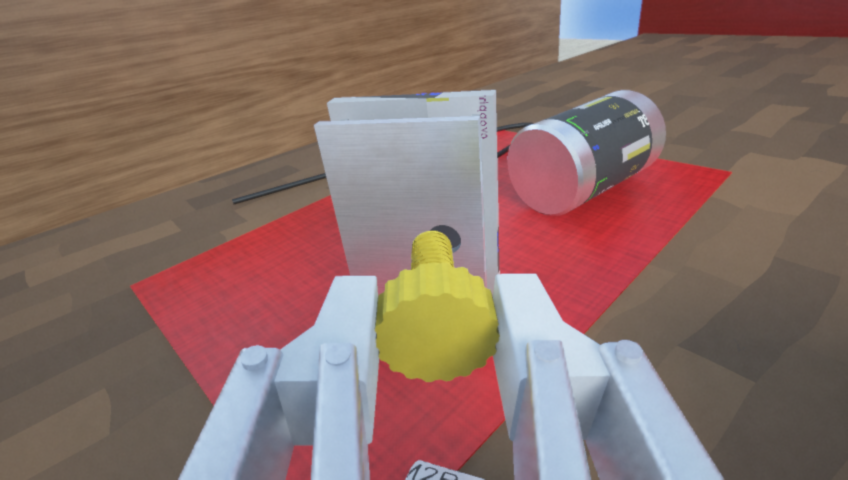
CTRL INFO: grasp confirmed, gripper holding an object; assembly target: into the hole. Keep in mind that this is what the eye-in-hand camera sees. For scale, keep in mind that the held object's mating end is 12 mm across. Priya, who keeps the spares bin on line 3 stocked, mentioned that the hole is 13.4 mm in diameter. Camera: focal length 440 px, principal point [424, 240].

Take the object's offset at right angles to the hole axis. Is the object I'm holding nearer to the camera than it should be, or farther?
It's nearer than it should be.
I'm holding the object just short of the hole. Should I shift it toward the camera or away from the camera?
I should shift it away from the camera.
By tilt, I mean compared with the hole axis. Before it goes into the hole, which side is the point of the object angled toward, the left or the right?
It's angled toward the left.
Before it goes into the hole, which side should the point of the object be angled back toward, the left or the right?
It should be angled back toward the right.
